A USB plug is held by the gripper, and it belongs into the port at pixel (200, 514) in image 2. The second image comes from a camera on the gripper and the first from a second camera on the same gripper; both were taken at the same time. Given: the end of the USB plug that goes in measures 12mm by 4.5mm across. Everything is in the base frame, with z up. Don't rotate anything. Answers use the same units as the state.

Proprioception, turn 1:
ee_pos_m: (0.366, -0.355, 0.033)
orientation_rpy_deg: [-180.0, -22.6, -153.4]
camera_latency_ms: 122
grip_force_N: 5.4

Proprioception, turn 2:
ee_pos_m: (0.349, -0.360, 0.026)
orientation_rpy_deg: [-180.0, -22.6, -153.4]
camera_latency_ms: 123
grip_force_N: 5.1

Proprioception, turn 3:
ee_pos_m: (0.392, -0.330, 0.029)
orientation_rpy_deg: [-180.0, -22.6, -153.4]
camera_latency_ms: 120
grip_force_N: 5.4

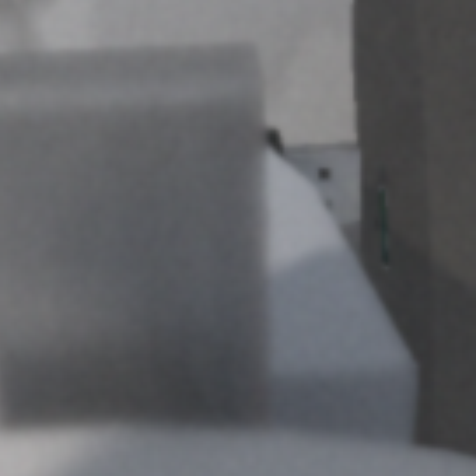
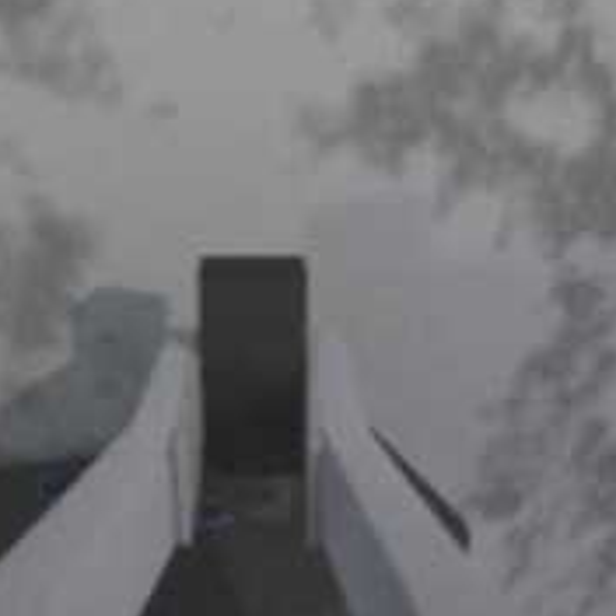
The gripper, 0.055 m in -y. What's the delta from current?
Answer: (0.000, -0.055, 0.000)

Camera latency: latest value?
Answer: 120 ms
